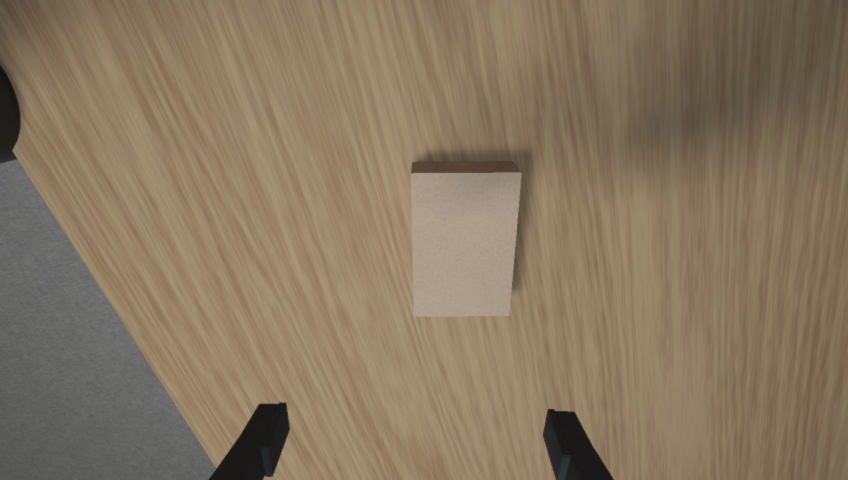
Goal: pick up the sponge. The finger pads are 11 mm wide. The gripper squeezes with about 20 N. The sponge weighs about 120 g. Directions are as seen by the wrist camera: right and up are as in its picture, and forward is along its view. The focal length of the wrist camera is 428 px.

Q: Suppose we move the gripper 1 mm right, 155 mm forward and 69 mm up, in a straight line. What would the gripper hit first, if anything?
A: The sponge

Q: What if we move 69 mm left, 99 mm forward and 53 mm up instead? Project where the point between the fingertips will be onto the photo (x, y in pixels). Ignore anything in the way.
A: (289, 239)

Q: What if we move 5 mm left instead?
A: (400, 418)

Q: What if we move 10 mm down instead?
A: (416, 452)

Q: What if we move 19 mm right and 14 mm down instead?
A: (479, 466)
